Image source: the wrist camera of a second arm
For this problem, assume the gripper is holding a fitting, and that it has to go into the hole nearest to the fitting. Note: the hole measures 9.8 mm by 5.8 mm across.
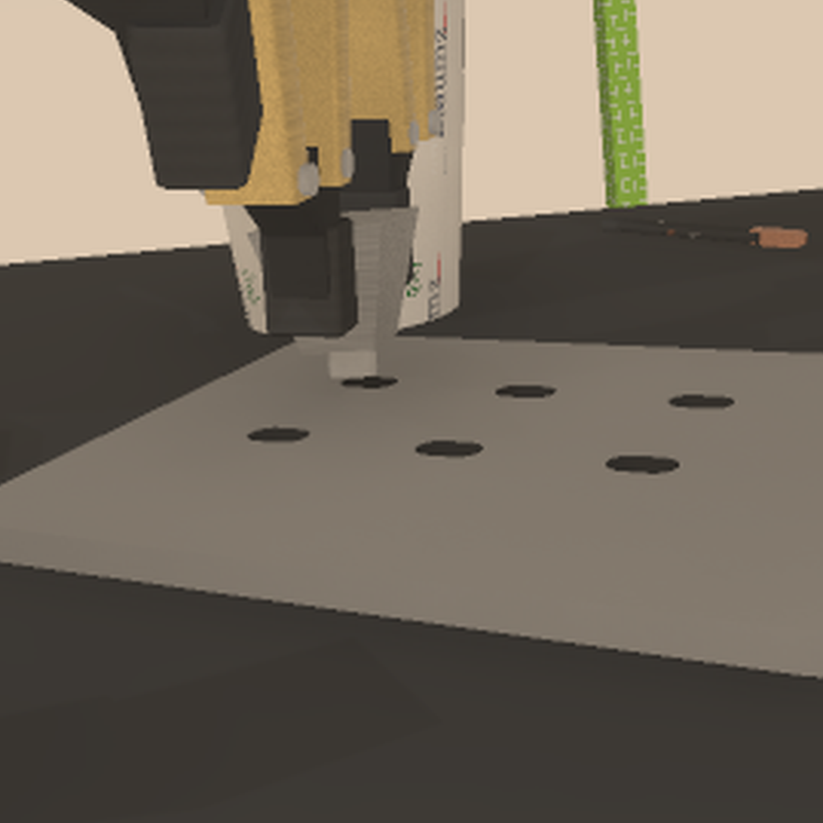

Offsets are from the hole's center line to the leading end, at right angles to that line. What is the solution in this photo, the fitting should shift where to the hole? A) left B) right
B

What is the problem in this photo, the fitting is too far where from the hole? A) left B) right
A

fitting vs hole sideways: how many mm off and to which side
2.4 mm, left
